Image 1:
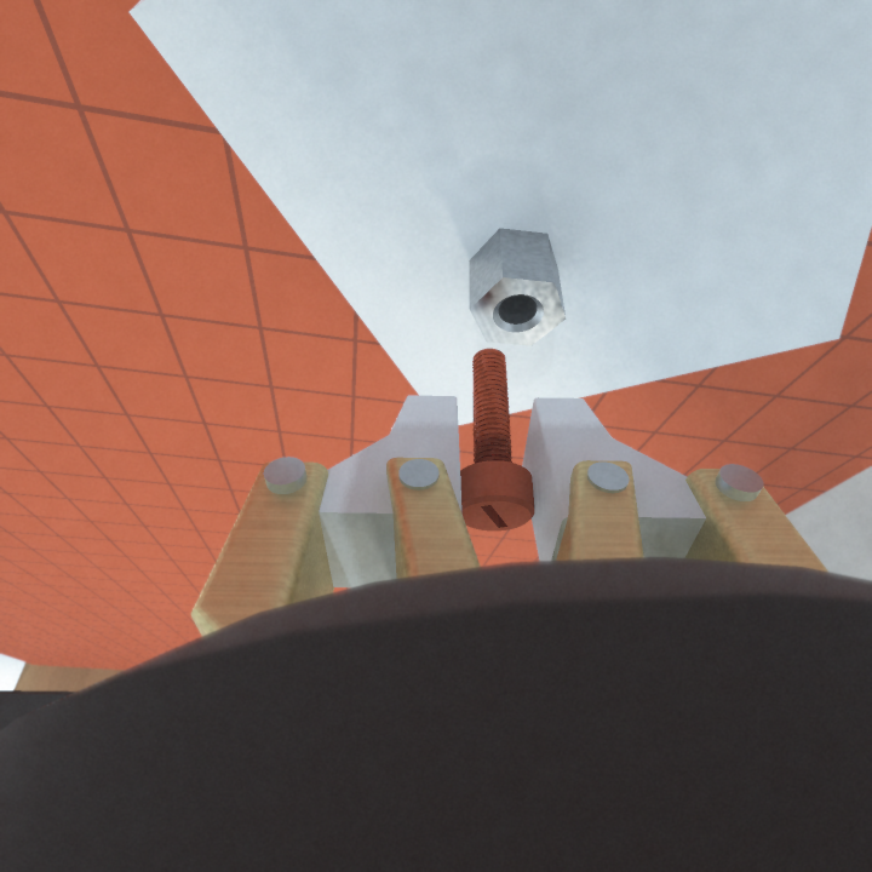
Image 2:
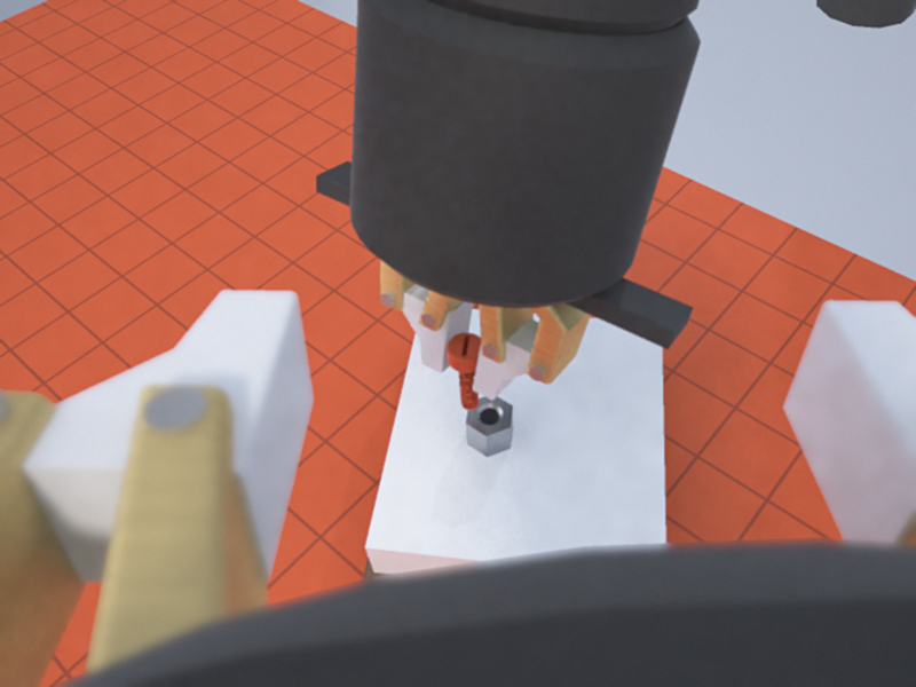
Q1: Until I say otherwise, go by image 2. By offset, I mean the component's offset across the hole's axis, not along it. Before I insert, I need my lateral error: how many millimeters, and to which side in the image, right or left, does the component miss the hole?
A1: 6 mm, left
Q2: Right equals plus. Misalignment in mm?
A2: -6 mm
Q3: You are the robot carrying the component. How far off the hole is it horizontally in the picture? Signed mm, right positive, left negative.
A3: -6 mm
